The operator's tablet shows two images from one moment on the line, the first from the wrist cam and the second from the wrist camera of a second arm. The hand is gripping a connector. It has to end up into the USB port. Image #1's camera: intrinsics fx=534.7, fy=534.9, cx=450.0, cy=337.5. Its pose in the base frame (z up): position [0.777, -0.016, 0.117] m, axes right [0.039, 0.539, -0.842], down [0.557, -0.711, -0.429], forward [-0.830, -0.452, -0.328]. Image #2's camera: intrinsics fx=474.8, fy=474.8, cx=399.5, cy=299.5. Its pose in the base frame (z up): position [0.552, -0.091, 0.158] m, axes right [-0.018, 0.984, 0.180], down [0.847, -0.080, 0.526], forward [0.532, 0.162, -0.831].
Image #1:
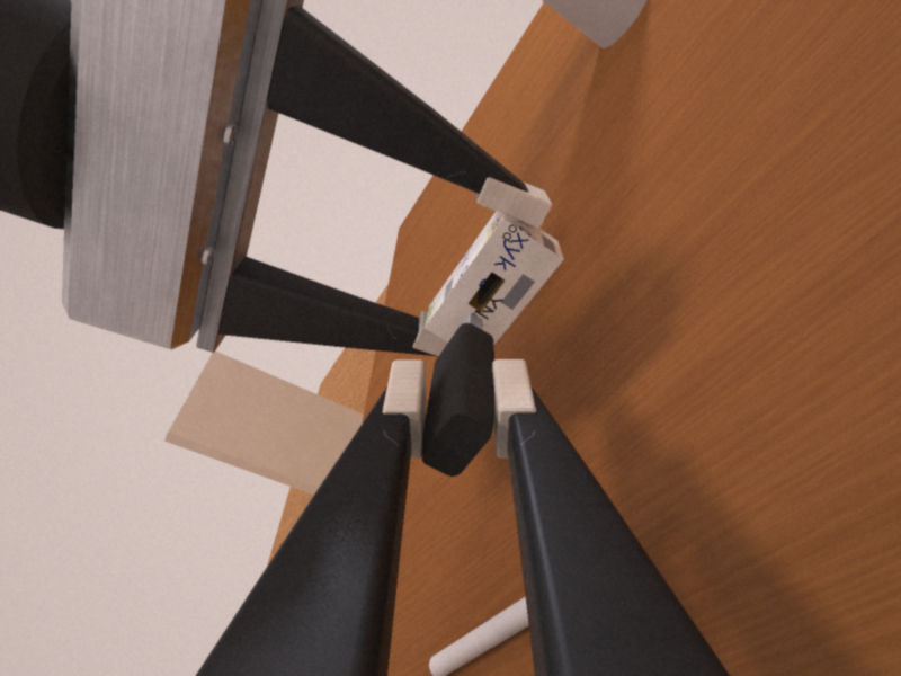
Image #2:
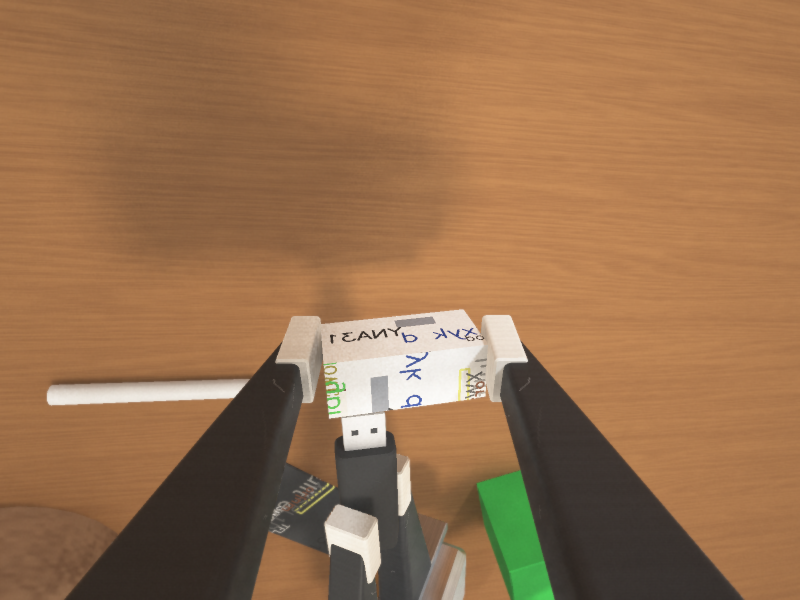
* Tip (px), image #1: (465,331)
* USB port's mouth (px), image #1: (486,292)
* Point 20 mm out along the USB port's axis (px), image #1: (485,324)
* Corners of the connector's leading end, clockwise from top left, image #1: (469,311), (483,319), (461,349), (448,342)
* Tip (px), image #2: (362,410)
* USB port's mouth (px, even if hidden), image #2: (402,388)
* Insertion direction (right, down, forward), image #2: [-0.02, -0.91, -0.42]
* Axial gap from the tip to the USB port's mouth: 5.9 mm
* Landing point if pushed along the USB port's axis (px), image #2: (361,392)
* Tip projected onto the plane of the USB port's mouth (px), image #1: (466,321)

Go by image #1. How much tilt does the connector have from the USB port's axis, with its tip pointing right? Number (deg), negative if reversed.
0

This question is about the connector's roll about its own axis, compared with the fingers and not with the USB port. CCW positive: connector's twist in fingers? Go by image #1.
-32°

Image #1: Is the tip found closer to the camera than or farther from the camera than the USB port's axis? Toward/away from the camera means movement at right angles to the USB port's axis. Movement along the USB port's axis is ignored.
Farther

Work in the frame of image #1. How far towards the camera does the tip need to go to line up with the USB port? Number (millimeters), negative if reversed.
9.9
